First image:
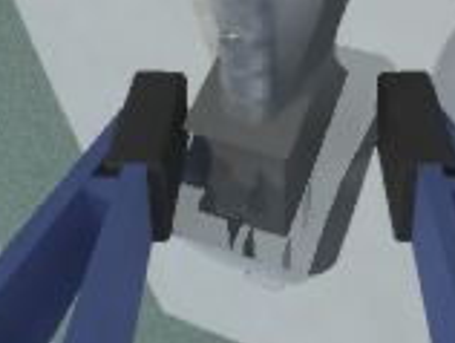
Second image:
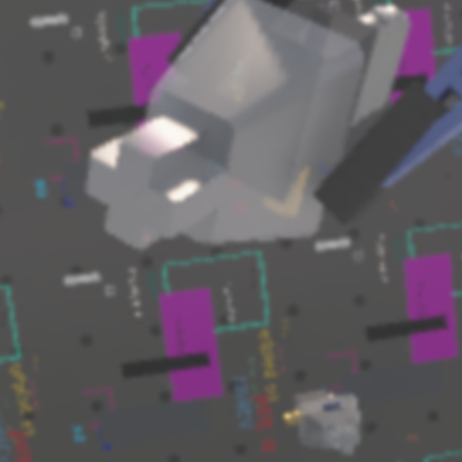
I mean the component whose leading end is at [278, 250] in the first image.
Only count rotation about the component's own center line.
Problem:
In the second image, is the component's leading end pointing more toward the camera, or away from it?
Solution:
Toward
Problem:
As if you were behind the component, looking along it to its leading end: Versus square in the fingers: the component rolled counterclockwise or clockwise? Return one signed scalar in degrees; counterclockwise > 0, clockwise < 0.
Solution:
-19
